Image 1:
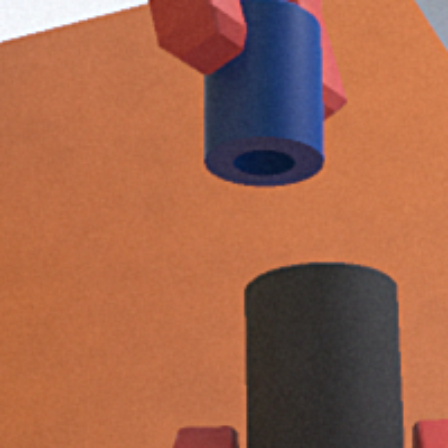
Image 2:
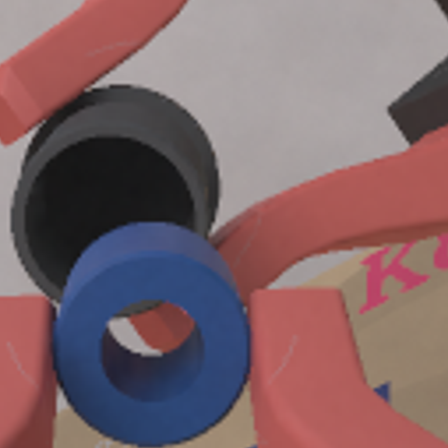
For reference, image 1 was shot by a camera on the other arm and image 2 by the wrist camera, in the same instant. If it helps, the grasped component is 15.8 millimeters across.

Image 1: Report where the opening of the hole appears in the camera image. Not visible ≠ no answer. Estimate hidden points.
[320, 288]
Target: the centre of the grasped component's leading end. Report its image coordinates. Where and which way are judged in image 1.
[264, 163]
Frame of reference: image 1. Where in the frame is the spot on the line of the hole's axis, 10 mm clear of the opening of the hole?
[318, 215]
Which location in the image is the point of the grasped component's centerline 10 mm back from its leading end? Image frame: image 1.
[263, 91]
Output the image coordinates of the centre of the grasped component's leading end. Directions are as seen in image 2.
[151, 310]
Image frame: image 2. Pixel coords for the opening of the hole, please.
[109, 221]
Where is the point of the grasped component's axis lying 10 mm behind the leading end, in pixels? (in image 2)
[151, 330]
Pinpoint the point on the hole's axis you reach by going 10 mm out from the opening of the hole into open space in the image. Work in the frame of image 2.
[104, 237]
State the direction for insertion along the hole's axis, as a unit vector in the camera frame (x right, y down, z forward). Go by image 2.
[0.04, -0.23, 0.97]
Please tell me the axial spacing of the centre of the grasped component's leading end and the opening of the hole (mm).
17.2
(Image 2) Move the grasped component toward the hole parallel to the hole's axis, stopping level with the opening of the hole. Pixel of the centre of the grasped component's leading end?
[154, 275]
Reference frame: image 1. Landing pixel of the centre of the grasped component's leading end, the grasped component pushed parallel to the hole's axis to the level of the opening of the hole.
[266, 288]
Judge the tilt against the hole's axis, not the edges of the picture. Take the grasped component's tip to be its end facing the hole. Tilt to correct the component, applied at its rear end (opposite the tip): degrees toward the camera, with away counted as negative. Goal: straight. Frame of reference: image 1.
-2°
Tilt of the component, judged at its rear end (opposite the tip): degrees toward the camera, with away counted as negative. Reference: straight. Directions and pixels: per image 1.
2°
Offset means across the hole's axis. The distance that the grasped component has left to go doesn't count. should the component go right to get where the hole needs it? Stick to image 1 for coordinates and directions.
yes
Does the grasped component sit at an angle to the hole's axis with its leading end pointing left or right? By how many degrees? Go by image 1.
1° left
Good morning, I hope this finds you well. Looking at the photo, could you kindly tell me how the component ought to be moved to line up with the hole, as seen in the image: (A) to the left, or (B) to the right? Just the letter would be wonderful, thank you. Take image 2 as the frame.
A
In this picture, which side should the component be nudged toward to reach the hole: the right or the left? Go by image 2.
It should be nudged toward the left.
